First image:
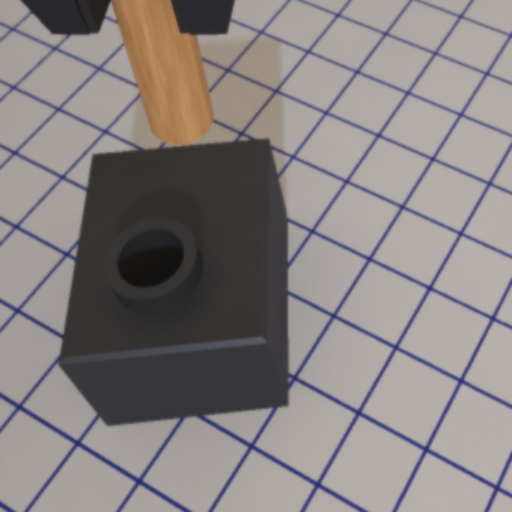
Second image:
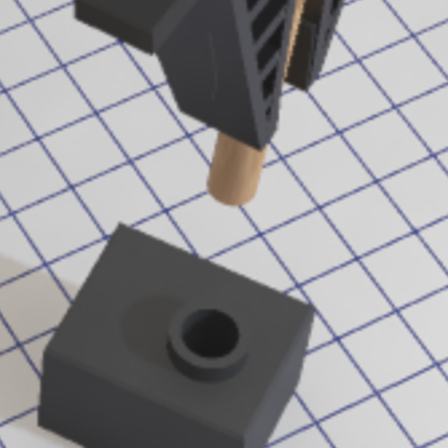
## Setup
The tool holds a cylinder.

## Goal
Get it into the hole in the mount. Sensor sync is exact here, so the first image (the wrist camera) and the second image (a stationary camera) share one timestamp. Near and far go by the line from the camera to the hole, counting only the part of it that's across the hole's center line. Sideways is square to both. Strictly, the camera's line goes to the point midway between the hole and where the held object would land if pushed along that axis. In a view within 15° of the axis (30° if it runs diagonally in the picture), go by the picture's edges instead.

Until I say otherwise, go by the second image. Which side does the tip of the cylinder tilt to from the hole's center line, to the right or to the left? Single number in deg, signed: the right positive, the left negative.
-2
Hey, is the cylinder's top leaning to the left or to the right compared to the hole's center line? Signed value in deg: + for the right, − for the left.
2
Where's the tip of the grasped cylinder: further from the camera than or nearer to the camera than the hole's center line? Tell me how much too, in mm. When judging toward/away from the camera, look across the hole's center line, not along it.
Further, 12.5 mm
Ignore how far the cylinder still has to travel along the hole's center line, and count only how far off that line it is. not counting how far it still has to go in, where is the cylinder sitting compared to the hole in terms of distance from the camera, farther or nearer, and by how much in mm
farther, 12.5 mm
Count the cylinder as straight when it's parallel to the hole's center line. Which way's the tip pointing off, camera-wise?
Toward the camera.
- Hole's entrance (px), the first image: (150, 257)
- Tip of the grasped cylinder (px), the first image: (182, 118)
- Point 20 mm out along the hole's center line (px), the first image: (120, 195)
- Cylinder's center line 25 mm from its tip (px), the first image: (151, 4)
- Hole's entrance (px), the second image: (210, 333)
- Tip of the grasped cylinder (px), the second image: (231, 186)
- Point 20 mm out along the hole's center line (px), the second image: (219, 278)
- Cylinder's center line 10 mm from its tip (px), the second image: (239, 153)
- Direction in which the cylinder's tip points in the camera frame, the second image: [-0.03, 0.61, 0.79]
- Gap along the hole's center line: 32.5 mm
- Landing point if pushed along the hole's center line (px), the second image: (215, 279)
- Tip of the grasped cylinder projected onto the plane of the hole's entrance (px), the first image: (221, 229)
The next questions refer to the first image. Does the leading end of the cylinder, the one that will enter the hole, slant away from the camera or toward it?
away
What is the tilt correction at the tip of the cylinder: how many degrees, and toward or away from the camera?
2° toward the camera
